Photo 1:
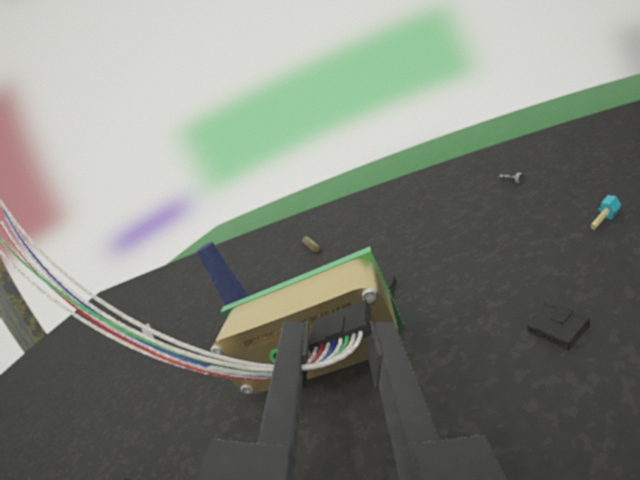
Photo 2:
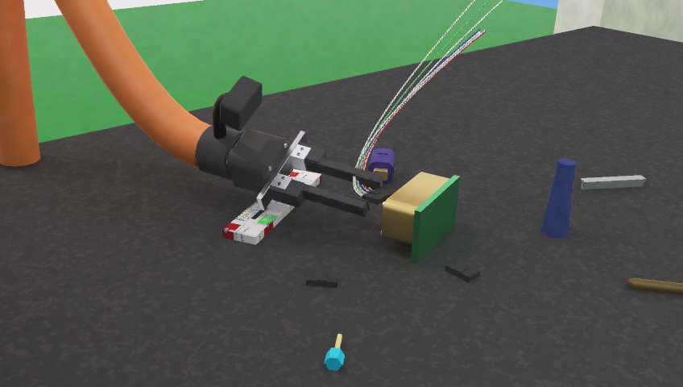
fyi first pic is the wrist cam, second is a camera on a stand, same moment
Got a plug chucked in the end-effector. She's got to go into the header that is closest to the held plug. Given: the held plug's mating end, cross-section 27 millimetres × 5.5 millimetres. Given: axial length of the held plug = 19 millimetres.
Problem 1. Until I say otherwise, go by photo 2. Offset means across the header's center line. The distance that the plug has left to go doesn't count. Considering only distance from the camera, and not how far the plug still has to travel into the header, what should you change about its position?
Move it farther from the camera
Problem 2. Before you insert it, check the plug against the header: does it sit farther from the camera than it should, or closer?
Closer
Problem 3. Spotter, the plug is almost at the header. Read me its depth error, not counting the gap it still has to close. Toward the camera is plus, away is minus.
+9.3 mm
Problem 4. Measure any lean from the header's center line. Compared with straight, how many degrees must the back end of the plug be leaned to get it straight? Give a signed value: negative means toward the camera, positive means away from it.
-7°
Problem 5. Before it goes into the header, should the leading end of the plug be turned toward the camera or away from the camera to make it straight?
away
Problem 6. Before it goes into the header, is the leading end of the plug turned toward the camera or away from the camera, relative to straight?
toward
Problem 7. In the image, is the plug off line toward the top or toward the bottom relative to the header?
Toward the bottom
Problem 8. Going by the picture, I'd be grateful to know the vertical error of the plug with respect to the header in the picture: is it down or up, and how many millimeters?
Down, 2.0 mm
